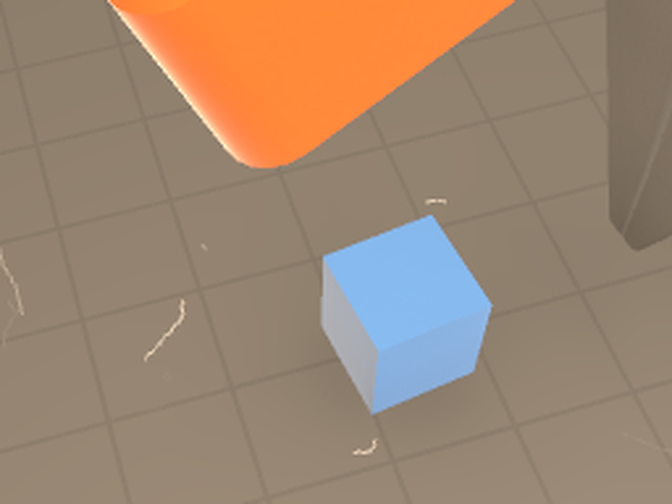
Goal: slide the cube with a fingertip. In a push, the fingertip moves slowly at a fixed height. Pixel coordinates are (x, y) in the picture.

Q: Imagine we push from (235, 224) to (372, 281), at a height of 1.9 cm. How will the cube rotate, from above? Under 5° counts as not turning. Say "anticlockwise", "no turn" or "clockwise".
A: anticlockwise
